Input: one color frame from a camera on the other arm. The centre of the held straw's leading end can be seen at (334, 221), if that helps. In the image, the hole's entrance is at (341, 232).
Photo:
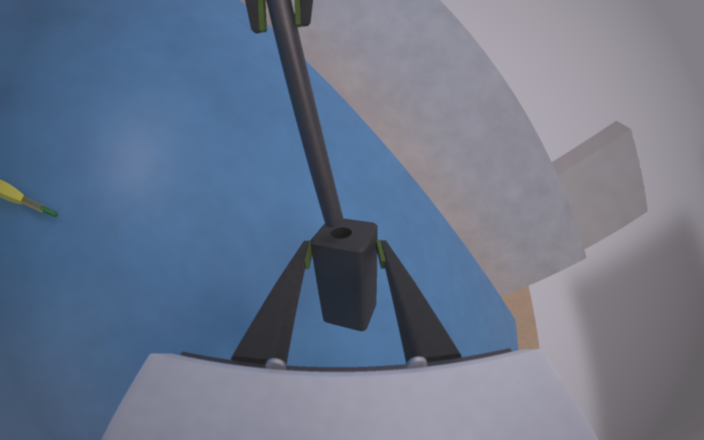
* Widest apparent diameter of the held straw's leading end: 19 px
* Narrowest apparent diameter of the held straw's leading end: 10 px
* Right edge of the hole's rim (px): (351, 231)
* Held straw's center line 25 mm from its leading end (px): (322, 175)
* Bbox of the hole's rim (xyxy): [330, 227, 351, 238]
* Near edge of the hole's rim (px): (341, 238)
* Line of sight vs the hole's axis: 58°
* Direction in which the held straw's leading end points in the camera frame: [0.19, 0.82, 0.54]
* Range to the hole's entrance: 13.6 cm
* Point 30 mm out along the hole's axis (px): (337, 176)
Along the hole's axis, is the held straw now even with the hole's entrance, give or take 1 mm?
No
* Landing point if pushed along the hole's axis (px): (335, 233)
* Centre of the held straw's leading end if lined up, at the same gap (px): (340, 221)
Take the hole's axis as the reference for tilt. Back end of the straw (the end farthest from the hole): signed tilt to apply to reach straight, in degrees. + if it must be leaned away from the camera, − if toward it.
3°
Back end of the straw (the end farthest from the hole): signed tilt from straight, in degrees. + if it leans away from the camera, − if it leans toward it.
-3°
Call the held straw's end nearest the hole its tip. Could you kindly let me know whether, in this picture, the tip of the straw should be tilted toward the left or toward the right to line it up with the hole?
The tip should be tilted toward the left.
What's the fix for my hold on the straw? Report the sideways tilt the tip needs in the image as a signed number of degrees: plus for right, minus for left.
-9°
